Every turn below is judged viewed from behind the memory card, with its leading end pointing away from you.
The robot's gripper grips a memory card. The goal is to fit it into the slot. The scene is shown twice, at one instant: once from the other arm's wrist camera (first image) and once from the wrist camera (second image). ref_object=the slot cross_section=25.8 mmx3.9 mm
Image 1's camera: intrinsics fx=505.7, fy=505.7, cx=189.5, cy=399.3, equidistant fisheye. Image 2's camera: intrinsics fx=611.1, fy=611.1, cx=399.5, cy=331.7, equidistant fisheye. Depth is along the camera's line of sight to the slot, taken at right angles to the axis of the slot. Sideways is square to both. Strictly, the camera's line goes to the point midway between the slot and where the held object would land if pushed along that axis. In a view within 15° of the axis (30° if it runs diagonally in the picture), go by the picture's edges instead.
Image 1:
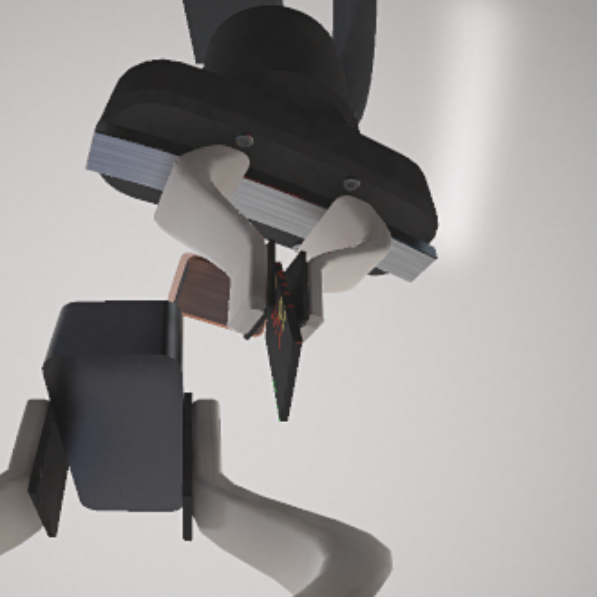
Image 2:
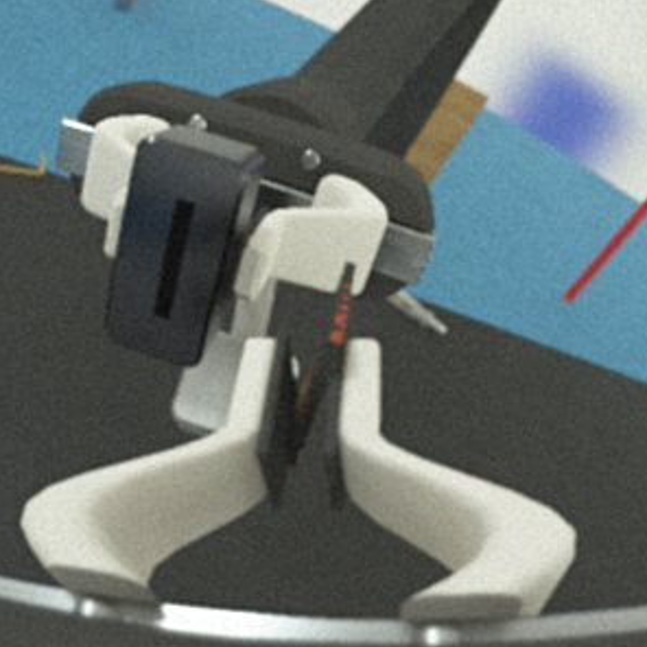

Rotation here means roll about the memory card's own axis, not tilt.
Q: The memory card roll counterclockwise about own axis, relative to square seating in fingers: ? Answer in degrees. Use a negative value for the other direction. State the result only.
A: -19.9
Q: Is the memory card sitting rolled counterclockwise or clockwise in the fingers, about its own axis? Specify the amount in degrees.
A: 19.9° clockwise
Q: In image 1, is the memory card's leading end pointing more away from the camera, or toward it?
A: Toward
